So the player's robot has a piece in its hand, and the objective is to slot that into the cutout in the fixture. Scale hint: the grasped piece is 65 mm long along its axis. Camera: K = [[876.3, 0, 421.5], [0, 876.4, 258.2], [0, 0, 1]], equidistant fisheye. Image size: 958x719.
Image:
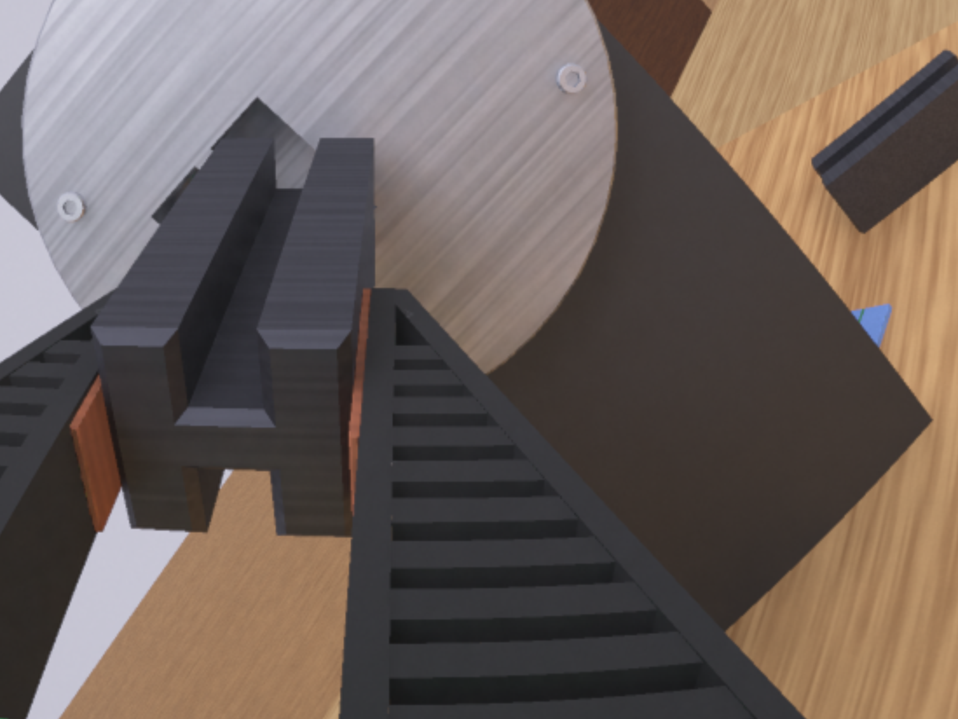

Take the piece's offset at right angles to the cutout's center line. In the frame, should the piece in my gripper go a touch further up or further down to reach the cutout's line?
down
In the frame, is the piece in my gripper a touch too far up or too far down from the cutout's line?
up
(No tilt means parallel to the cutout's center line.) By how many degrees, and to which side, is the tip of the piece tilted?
4° to the right
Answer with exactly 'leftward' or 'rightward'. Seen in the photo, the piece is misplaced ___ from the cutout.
rightward
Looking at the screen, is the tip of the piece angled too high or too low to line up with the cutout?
Too high
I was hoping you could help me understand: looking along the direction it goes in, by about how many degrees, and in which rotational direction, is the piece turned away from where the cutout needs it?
46° clockwise
